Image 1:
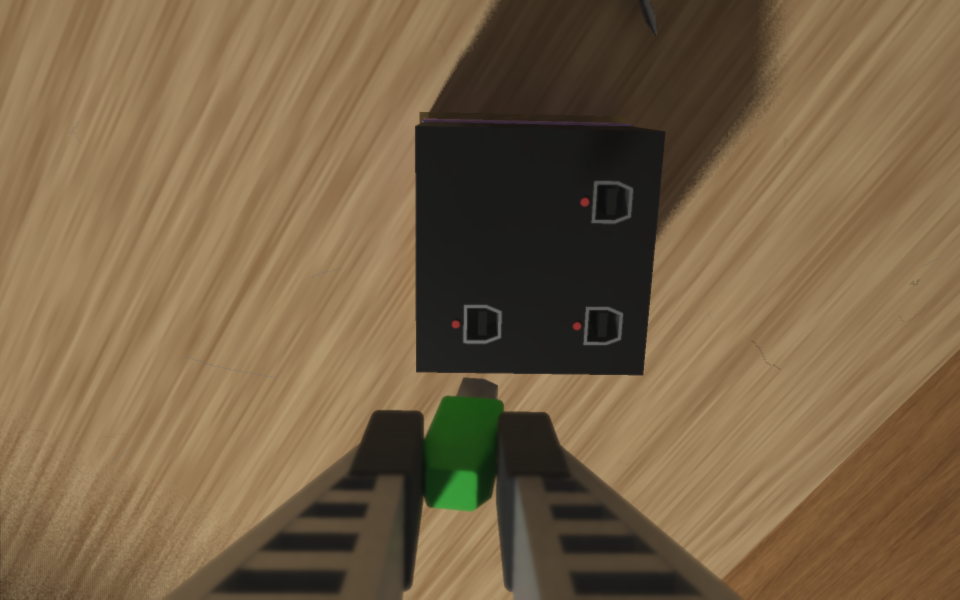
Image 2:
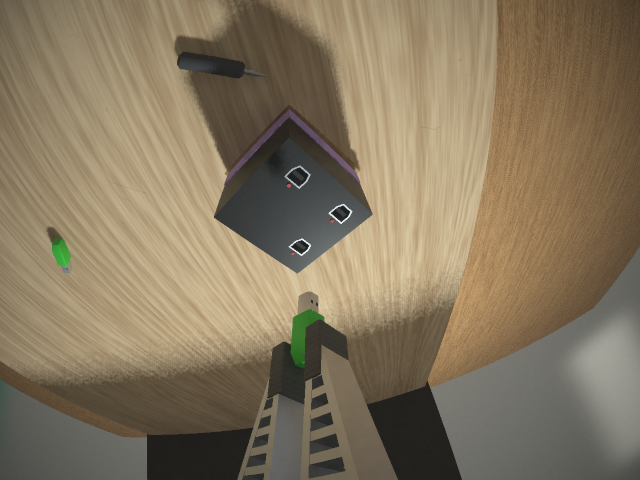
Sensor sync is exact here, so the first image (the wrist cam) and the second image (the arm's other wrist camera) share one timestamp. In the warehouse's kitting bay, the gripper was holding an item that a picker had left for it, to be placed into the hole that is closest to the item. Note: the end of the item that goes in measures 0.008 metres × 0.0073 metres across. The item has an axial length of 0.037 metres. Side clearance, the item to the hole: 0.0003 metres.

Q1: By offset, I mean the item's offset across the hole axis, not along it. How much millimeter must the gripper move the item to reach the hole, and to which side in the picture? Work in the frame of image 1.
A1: 1 mm to the right

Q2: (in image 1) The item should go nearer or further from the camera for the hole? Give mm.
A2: Nearer, 5 mm.

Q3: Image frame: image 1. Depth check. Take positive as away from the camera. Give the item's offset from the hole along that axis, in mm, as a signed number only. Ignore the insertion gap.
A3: +5

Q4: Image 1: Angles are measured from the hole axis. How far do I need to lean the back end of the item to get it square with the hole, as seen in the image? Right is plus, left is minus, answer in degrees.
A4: 9°

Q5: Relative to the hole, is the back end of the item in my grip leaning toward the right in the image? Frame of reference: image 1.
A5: No

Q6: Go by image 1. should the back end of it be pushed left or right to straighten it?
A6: right
